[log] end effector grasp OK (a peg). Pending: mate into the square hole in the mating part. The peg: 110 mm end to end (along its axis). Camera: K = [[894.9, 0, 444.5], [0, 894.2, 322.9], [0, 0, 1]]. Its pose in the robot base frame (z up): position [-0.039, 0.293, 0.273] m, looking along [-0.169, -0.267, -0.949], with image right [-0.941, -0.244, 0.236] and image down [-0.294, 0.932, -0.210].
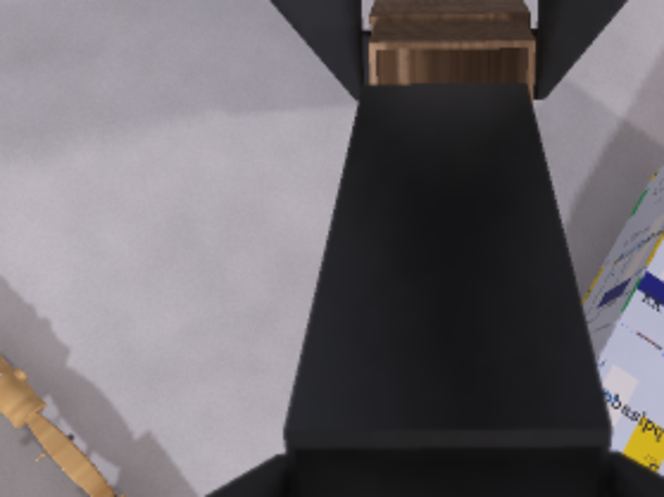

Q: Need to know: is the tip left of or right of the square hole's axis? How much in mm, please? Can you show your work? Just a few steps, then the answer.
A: Tip at (445, 158), square hole at (452, 124)
Gap along the axis ≈ 17.7 mm
Pushed straight in, it lands at (444, 134)
Its miss has a component of 8.2 px left
Scale that way ≈ 4.37 px/mm
Offset = 8.2 / 4.37 = 1.9 mm
Answer: 1.9 mm left
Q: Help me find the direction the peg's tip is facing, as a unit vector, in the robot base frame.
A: [0.02, -0.73, -0.68]
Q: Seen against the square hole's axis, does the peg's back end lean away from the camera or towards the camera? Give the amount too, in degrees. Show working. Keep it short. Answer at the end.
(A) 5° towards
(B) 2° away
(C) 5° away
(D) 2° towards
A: If it were straight, the peg would be seen about 18° from end-on
It's seen about 23° from end-on
Its back end leans 23 - 18 = 5° away from the camera, so its tip points towards the camera
Answer: C
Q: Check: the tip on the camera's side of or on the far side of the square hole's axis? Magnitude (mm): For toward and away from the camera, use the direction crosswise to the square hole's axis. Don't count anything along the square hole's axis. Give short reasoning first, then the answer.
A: Tip at (445, 158), square hole at (452, 124)
Gap along the axis ≈ 17.7 mm
Pushed straight in, it lands at (444, 134)
Its miss has a component of 9.9 px away from the camera
Scale that way ≈ 4.3 px/mm
Offset = 9.9 / 4.3 = 2.3 mm
Answer: 2.3 mm to the far side
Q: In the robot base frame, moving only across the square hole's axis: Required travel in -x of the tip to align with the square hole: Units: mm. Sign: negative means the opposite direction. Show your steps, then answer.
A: Move right ≈ 1.9 mm, along [-0.92, -0.28, 0.26]
Move away from the camera ≈ -2.3 mm, along [-0.38, 0.68, -0.62]
x: 1.9 × -0.92 + -2.3 × -0.38 = -0.9 mm
Answer: 0.9
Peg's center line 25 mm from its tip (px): (445, 210)
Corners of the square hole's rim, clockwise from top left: (375, 49), (528, 47), (523, 193), (381, 194)
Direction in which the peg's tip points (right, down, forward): [0.00, -0.55, 0.84]
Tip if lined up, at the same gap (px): (453, 147)
